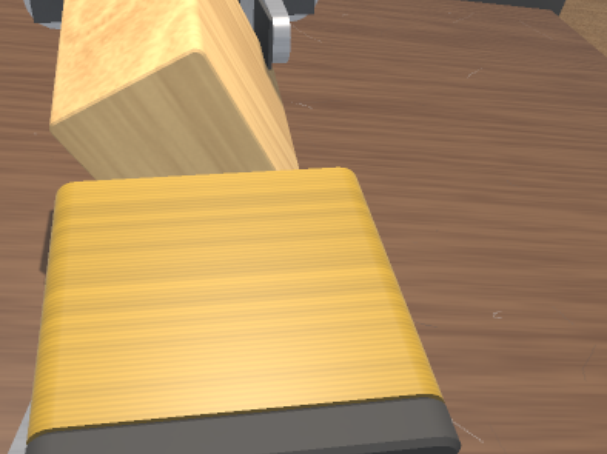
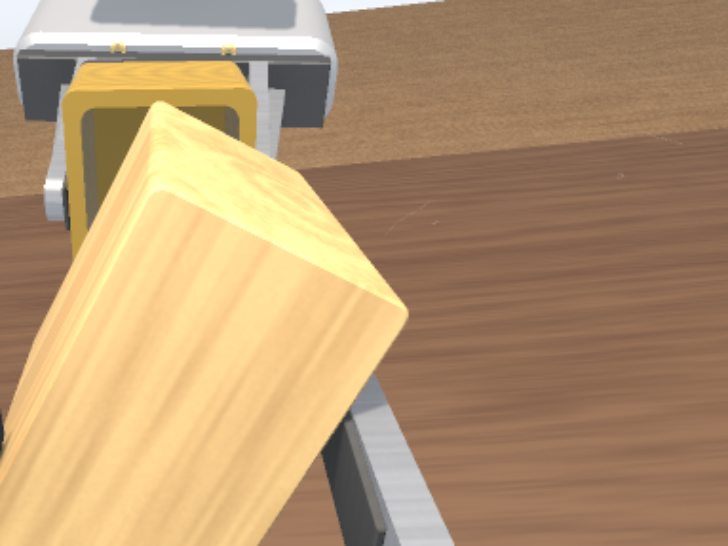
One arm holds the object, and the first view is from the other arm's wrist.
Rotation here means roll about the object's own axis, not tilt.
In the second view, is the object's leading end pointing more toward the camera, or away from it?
away
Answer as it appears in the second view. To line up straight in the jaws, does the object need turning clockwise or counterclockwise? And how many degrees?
counterclockwise, 28°
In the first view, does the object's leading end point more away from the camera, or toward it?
toward
